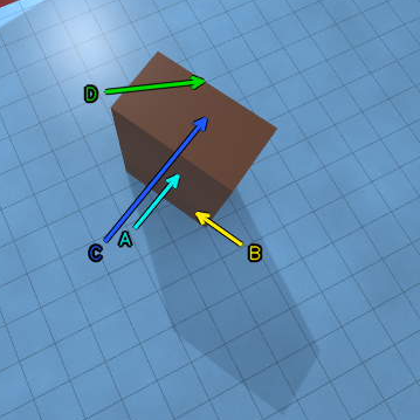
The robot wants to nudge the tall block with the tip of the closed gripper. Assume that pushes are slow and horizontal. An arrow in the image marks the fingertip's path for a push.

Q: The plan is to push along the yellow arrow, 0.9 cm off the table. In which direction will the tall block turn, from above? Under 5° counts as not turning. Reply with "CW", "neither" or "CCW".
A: CW
